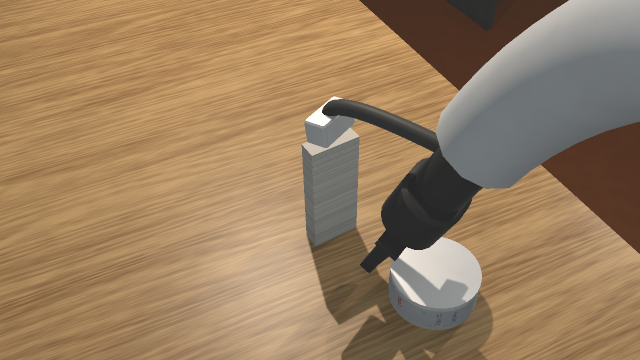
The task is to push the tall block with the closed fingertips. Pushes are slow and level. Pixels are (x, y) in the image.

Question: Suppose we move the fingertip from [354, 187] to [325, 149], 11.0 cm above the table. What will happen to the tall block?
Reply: It starts to tip over.
